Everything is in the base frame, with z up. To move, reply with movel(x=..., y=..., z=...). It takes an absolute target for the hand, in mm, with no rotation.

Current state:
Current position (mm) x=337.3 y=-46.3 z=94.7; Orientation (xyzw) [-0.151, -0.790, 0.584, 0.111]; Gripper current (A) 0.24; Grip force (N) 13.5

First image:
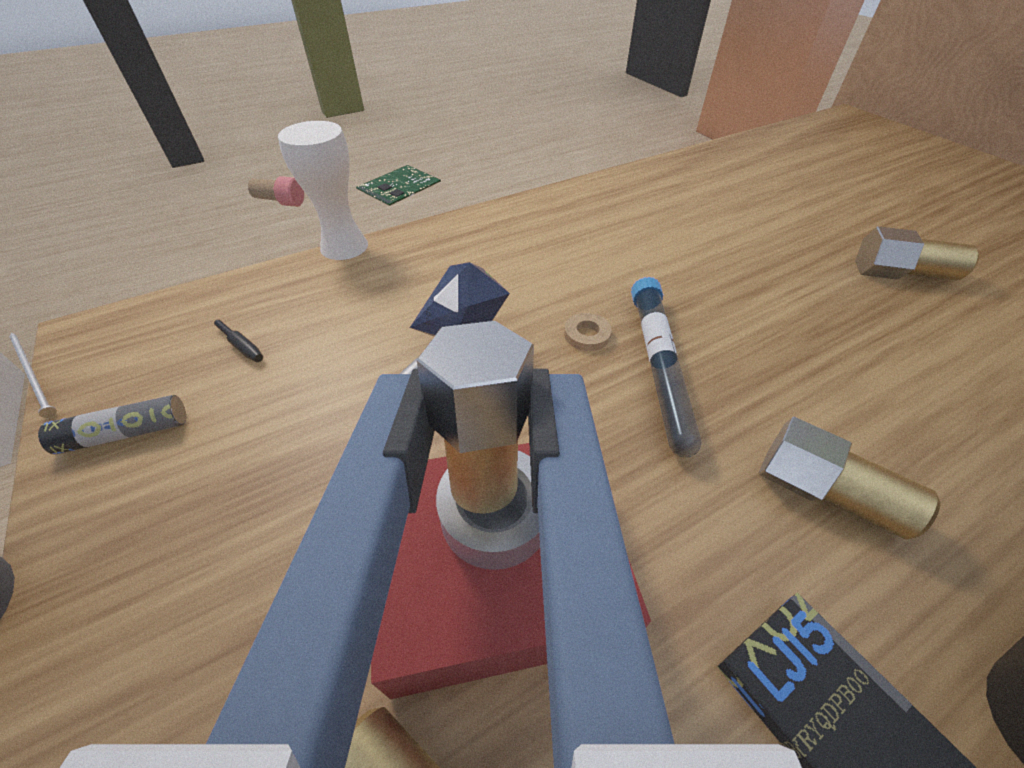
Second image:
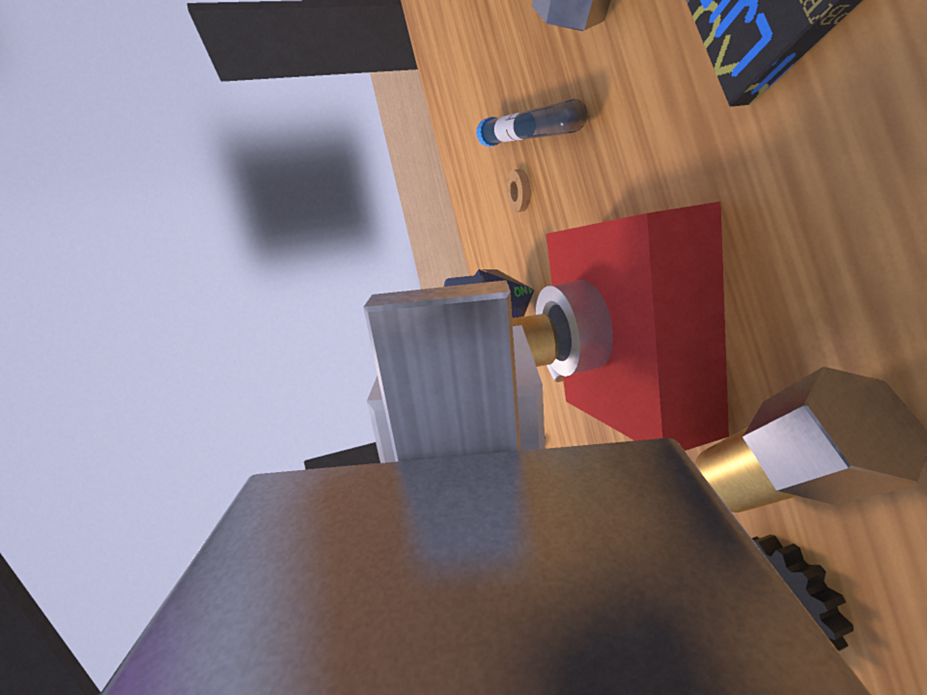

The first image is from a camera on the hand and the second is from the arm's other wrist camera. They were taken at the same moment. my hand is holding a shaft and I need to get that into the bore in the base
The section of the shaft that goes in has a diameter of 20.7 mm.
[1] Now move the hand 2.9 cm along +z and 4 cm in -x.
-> movel(x=297.3, y=-46.3, z=123.7)
